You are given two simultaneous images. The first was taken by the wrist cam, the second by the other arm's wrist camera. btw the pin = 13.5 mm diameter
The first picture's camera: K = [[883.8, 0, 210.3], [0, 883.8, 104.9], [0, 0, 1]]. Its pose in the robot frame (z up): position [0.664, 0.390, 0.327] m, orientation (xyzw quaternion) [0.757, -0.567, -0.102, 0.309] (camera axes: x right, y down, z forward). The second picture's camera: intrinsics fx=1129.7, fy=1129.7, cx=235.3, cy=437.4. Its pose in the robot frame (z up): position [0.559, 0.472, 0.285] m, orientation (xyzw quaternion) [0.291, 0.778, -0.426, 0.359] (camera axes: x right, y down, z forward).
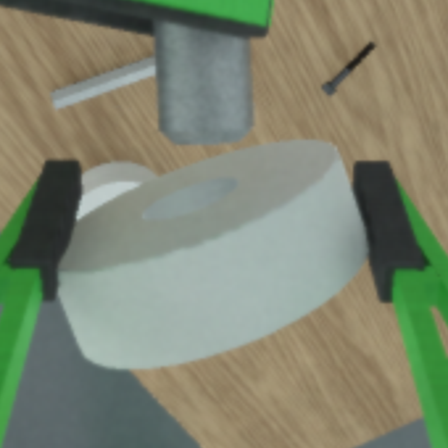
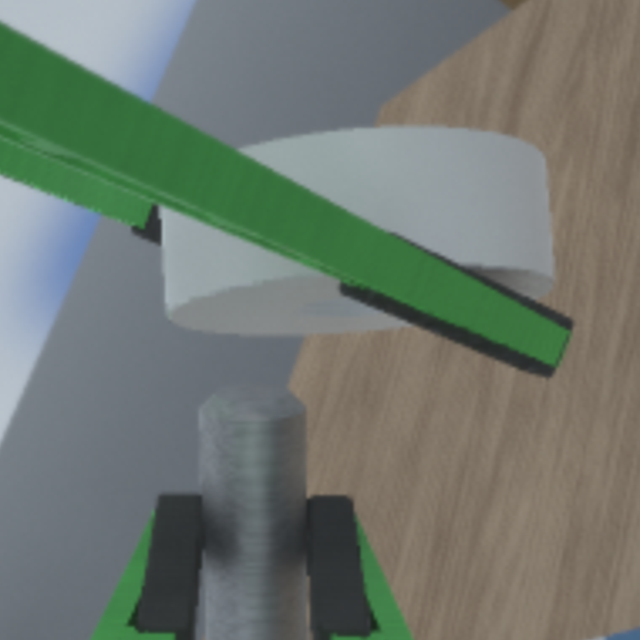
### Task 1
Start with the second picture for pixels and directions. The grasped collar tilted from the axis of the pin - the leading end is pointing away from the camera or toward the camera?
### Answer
Toward
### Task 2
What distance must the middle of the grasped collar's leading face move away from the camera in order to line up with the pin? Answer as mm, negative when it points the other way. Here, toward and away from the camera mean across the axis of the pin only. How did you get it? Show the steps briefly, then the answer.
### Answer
The second picture: leading end at [357, 306], pin at [252, 392]
The first picture: leading end at [190, 198], pin at [207, 141]
Let g be the gap along the axis, d the offset away from the second picture's camera, and s the offset to the right in the second picture
s ≈ 13.3 mm
In the second picture it looks 10.5 mm out along the axis: 0.97 g + 0.23 d - 0.01 s = 10.5
In the first picture it looks -3.0 mm across the axis (right is positive): 0.85 d - 0.53 s = -3.0
Solving: g = 9.8 mm, d = 4.8 mm
Answer: -4.8
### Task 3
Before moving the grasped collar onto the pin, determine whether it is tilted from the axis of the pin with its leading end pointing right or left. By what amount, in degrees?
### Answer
Right, 3°
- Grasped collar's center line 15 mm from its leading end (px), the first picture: [222, 284]
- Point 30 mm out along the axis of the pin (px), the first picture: [216, 353]
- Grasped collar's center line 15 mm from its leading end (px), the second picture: [349, 189]
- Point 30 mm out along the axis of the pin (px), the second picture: [247, 144]
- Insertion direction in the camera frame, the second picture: [0.02, 0.96, 0.27]
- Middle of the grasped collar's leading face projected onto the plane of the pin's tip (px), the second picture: [357, 382]
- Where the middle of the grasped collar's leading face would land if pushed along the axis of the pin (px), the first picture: [187, 135]
